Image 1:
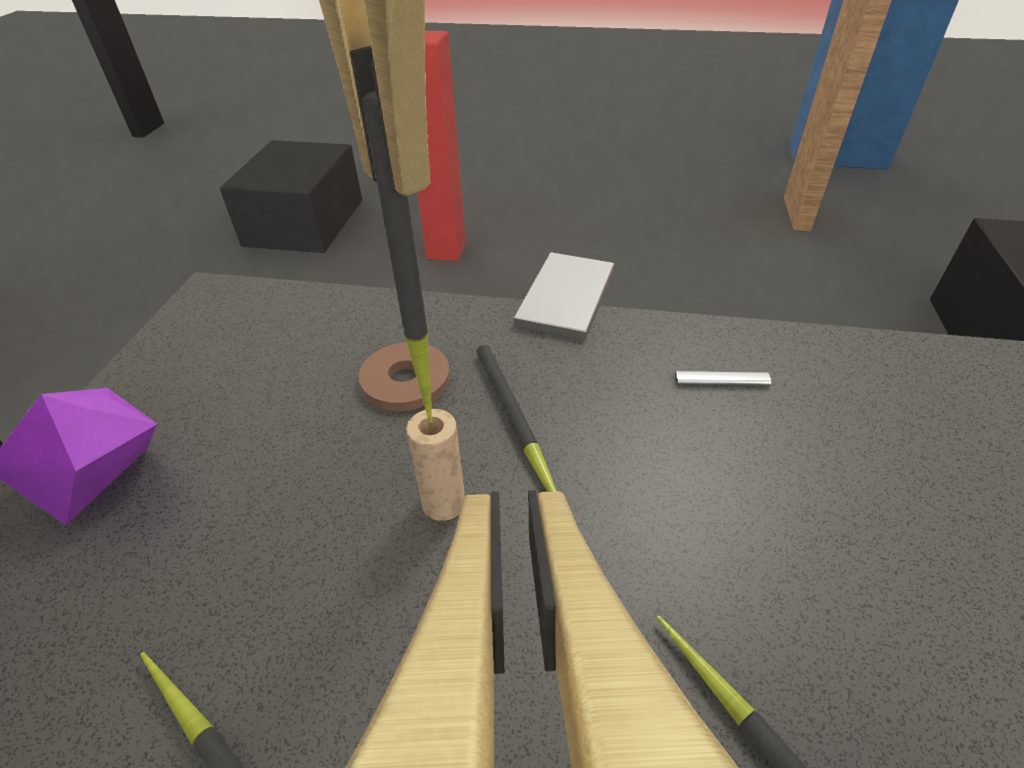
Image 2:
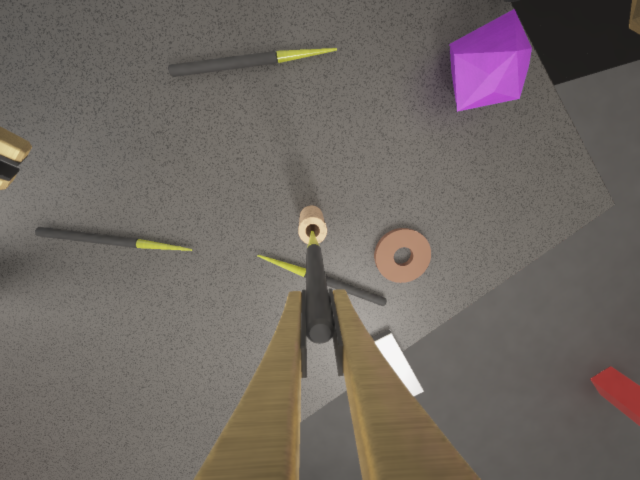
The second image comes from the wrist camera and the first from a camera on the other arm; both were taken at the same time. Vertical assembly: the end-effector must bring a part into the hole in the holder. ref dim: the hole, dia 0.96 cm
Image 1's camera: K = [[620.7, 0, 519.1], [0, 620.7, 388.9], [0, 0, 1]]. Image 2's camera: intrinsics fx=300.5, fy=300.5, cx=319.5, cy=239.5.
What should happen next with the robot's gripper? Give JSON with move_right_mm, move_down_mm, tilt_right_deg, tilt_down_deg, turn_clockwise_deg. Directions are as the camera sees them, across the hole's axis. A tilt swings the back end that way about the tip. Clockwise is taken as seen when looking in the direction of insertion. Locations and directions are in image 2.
{"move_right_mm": 0.3, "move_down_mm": 0.1, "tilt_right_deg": 0, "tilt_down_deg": 0, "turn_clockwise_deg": 0}
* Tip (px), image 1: (430, 420)
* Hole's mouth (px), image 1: (431, 425)
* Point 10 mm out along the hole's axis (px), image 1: (428, 407)
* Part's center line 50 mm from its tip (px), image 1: (412, 314)
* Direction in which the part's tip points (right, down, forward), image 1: [0.01, 0.72, 0.70]
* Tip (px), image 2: (312, 231)
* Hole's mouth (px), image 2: (312, 230)
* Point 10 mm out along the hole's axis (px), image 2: (313, 234)
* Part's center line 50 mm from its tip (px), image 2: (314, 255)
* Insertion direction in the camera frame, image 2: [-0.04, -0.26, 0.97]
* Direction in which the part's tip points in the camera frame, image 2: [-0.04, -0.26, 0.97]
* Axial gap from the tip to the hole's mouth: 3.1 mm
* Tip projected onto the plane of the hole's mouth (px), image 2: (312, 230)
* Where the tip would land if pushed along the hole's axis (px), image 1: (431, 426)
